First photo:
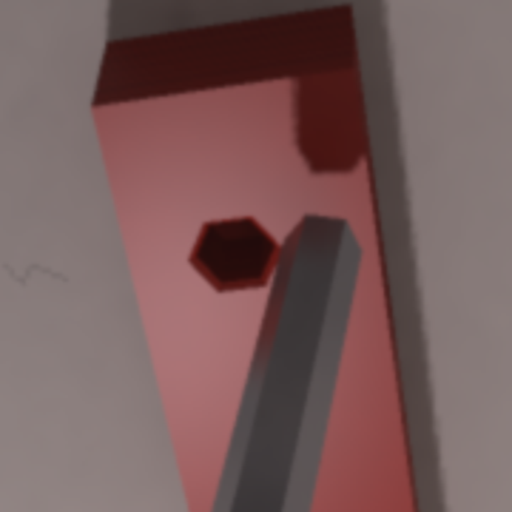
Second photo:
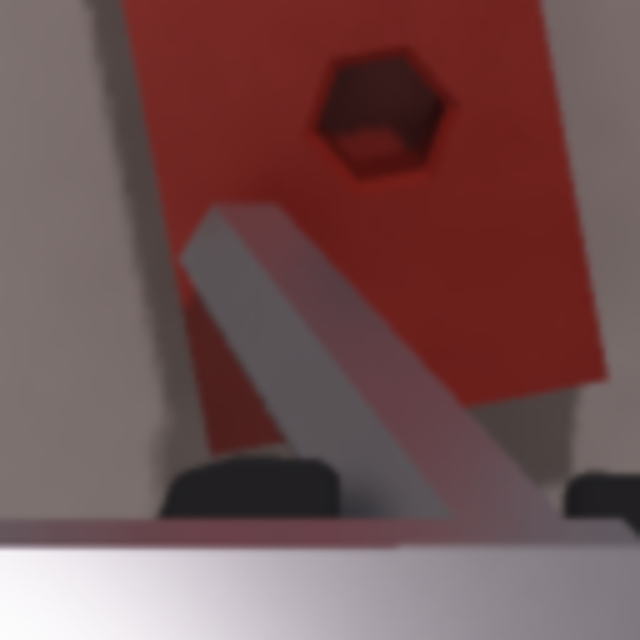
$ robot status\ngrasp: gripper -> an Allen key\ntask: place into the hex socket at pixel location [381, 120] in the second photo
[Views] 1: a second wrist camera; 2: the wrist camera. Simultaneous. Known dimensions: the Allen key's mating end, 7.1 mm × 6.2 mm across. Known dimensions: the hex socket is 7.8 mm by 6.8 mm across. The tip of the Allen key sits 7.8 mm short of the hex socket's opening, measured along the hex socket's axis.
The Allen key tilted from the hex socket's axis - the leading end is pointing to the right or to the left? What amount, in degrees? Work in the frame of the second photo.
Left, 7.2°

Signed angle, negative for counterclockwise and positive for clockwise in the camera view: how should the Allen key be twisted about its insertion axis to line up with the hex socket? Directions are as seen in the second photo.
-12.8°

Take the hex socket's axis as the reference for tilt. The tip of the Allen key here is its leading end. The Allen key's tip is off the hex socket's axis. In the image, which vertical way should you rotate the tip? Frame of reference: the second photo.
Up

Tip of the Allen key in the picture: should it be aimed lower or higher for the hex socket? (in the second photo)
higher

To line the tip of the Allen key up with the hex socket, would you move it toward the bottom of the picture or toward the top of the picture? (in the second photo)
Up

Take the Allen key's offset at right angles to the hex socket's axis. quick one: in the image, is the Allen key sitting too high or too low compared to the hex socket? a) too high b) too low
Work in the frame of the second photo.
b
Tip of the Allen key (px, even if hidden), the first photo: (323, 242)
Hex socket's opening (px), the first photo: (235, 254)
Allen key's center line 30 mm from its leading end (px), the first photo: (273, 459)
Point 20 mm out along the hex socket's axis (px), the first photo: (225, 379)
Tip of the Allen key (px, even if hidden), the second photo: (242, 258)
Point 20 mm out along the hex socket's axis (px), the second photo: (397, 176)
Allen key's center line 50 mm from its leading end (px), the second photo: (395, 464)
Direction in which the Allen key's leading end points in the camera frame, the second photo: [-0.14, -0.06, 0.99]
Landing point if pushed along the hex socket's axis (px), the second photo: (242, 232)
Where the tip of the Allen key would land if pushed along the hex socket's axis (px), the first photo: (323, 198)
